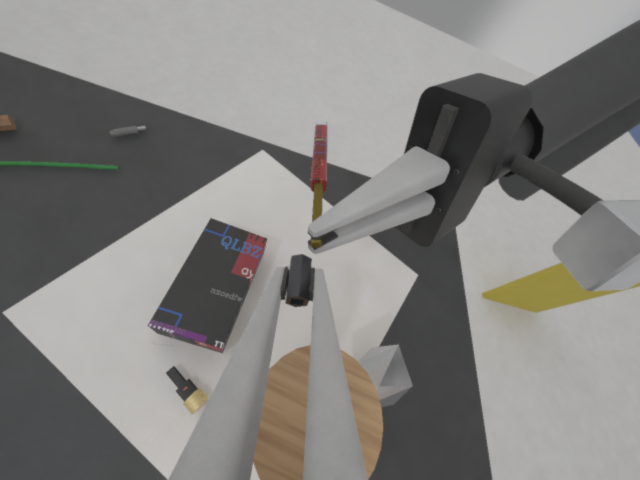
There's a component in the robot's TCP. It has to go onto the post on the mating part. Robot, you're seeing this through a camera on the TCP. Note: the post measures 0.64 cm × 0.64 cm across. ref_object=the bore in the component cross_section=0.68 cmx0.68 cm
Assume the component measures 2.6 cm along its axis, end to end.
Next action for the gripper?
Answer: Tilt the component's tail end 4° toward the camera, pivoting on its leading end. Roll it 10° counterclockwise, as seen from its tail end. Move the component 8.1 mm right and 5.8 mm toward the camera. Then guide it straight on.
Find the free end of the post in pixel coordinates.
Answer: (315, 244)
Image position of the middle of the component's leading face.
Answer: (300, 260)
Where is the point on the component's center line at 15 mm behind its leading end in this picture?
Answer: (298, 282)
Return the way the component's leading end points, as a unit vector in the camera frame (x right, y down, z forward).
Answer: [0.03, -0.78, 0.62]
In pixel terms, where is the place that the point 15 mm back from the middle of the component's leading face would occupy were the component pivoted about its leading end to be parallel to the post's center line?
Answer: (298, 281)
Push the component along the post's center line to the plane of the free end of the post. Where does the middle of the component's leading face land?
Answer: (301, 250)
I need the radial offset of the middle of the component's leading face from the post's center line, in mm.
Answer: 10.0
